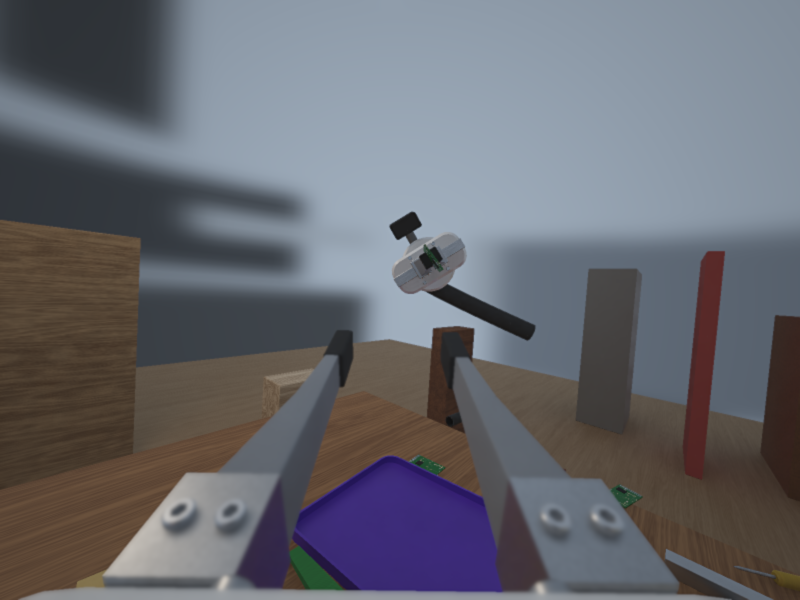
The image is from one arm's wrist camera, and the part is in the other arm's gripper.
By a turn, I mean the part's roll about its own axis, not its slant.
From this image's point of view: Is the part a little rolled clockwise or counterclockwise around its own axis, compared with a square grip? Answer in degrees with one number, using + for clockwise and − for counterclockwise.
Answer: -6
